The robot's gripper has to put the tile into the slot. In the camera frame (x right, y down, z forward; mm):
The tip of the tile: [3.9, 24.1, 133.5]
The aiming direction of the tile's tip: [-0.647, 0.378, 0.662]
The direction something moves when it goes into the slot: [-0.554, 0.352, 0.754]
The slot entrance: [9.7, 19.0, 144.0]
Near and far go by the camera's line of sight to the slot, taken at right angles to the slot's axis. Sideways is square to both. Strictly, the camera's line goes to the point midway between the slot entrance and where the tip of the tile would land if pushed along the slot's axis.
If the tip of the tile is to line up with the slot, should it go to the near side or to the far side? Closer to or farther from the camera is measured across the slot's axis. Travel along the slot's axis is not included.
far side
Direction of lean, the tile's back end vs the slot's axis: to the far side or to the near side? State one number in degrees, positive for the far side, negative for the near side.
8
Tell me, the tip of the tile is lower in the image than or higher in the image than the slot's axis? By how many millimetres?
4.3 mm lower
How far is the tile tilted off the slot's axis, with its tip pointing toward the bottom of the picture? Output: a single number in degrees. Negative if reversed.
0
